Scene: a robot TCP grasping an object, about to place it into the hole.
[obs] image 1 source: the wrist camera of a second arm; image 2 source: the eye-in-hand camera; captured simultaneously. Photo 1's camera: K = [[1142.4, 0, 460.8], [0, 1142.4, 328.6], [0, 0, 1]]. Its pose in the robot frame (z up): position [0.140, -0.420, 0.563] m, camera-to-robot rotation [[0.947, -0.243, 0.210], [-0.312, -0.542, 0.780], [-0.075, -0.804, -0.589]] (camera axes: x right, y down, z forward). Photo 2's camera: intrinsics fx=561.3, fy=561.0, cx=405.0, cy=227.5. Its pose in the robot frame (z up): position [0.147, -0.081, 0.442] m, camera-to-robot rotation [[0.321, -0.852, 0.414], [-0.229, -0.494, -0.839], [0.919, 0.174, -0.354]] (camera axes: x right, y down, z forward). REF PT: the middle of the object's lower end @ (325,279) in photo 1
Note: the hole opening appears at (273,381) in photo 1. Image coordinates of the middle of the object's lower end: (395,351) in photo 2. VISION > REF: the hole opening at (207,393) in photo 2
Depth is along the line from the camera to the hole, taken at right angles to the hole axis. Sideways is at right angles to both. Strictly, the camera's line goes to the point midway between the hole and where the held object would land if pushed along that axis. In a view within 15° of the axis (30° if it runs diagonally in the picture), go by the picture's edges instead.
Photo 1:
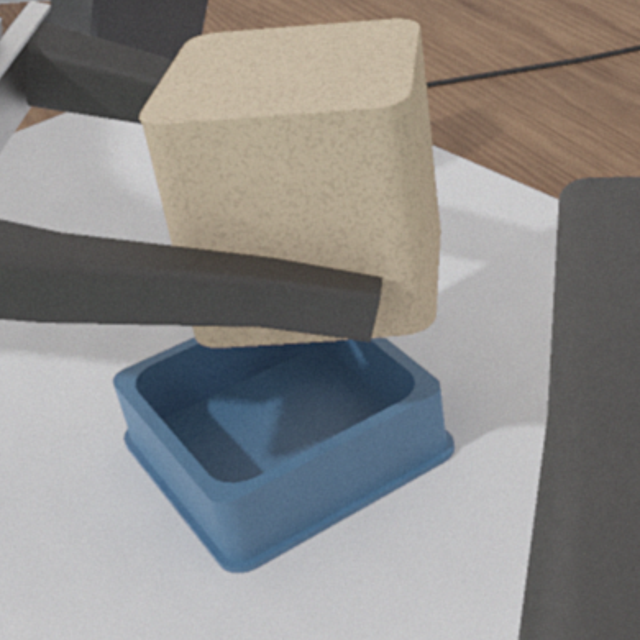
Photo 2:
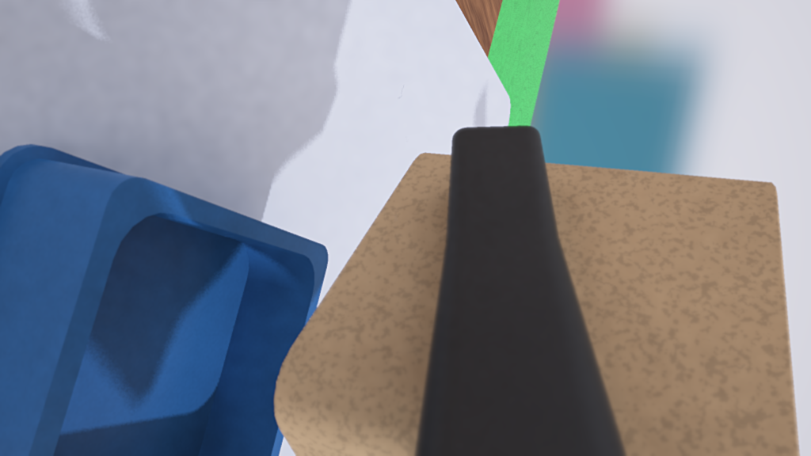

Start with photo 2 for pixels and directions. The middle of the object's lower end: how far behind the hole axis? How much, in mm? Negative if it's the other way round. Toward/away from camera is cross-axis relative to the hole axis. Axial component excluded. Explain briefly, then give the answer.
Photo 2: leading end at (395,351), hole at (207,393)
Photo 1: leading end at (325,279), hole at (273,381)
Let g be the gap along the axis, d the offset away from photo 2's camera, and s the offset downward in photo 2
s ≈ -16.9 mm
In photo 2 it looks 28.2 mm out along the axis: 0.82 g + 0.57 d + 0.05 s = 28.2
In photo 1 it looks 22.1 mm out along the axis: 0.8 g - 0.59 d - 0.12 s = 22.1
Solving: g = 30.4 mm, d = 7.2 mm
Answer: 7.2

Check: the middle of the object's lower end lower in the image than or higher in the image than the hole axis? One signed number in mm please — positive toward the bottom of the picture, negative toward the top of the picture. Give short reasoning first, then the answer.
Leading end at (395,351), hole at (207,393)
Gap along the axis ≈ 30.5 mm
Pushed straight in, it lands at (259,313)
Its miss has a component of 90.9 px toward the top of the picture
Scale that way ≈ 5.37 px/mm
Offset = 90.9 / 5.37 = 16.9 mm
Answer: -16.9

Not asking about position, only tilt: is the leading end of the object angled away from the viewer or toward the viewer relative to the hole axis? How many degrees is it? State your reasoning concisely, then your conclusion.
If it were straight, the object would be seen about 71° from end-on
It's seen about 68° from end-on
Its rear end leans 71 - 68 = 3° toward the viewer, so its leading end points away from the viewer
Answer: 3° away

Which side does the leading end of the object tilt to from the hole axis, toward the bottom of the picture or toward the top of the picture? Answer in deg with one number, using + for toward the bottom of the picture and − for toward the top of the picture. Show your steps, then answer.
Leading end at (395,351)
50 mm back along its center line: (695,424)
If it were straight, that would be at (692,433)
The difference has a component of 7.4 px toward the top of the picture
At about 6.75 px/mm, that's 7.4 / 6.75 = 1.1 mm
Its rear end leans asin(1.1 / 50) = 1° that way, so its leading end points toward the bottom of the picture
Answer: 1
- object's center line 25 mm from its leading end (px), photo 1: (310,188)
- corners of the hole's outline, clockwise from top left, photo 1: (124,376), (311,292), (428,386), (224,493)
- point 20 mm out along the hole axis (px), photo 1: (259,320)
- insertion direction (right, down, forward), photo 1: [0.08, 0.80, 0.59]
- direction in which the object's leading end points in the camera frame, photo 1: [0.08, 0.84, 0.54]
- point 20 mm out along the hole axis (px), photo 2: (300,425)
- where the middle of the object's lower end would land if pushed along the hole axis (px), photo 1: (342,374)
